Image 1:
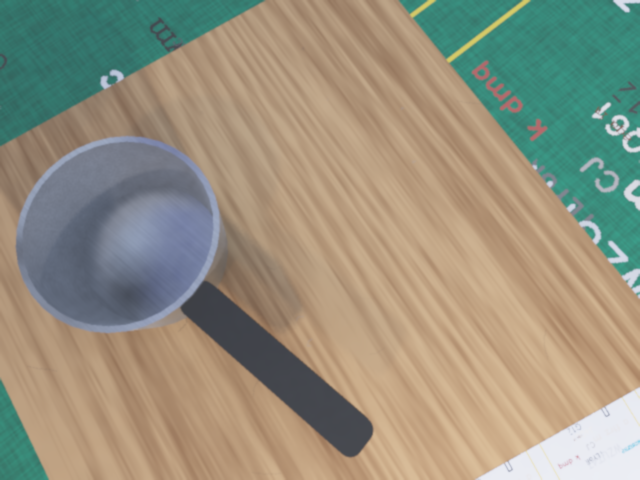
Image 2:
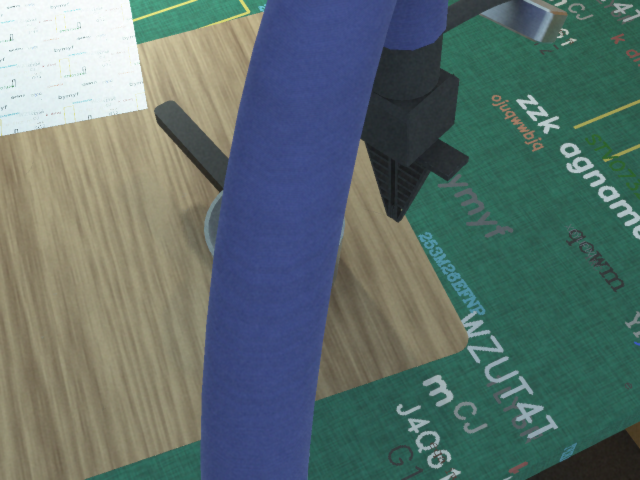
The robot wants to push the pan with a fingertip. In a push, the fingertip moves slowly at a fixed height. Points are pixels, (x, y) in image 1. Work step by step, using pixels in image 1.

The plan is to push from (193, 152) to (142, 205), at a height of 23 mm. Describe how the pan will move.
Center of mass: (151, 253)
Looking along the push, its line passes 28 mm right of the center of mass.
Pushing on the right turns it counterclockwise.
Answer: It slides, and turns counterclockwise by about 15° (seen from above).
